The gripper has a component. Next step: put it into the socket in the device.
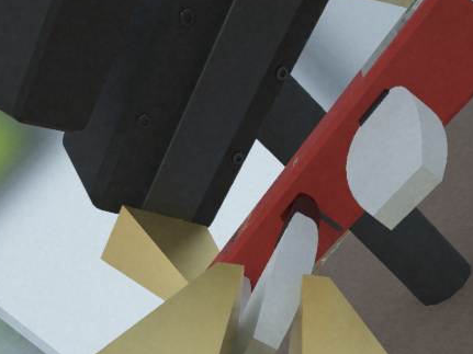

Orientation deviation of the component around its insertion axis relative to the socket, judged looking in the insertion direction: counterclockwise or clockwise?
counterclockwise
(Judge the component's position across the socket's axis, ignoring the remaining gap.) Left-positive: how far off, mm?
-0.7 mm
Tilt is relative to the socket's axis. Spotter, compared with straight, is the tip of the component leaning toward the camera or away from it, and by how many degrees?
Away from the camera, 4°
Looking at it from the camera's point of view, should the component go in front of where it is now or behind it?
behind
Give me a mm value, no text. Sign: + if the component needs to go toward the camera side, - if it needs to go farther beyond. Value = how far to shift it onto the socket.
-1.5
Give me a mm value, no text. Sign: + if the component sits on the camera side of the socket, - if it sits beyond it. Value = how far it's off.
1.5
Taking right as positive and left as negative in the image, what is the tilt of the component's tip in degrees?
4°
